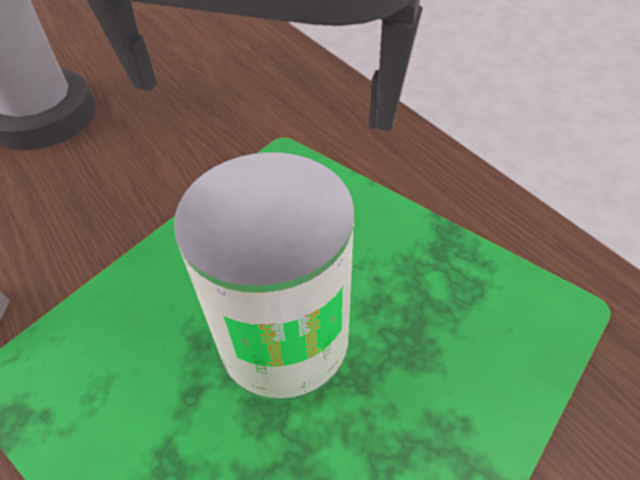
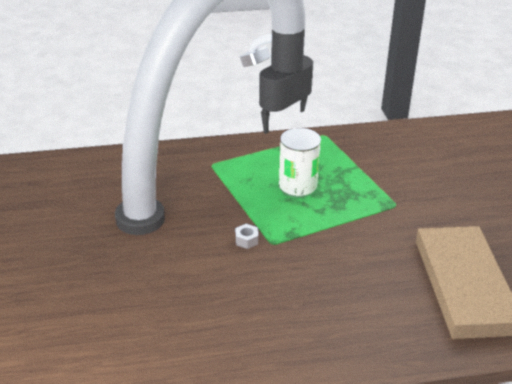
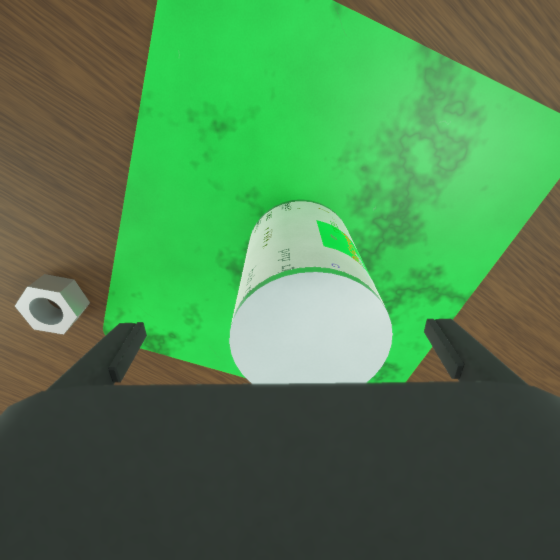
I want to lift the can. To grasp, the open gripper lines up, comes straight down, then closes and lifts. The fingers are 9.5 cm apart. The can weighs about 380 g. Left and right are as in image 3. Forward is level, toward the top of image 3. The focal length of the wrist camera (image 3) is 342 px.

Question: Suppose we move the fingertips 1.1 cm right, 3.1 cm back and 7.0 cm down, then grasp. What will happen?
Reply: It's held firmly, and lifts cleanly.

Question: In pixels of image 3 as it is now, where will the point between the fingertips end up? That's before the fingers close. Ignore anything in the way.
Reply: (302, 297)

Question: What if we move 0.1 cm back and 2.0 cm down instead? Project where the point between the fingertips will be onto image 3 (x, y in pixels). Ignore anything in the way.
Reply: (284, 298)

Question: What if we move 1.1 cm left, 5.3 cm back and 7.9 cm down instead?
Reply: (265, 319)

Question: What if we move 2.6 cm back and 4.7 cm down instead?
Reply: (283, 312)

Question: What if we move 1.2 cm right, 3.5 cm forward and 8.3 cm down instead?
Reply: (306, 173)
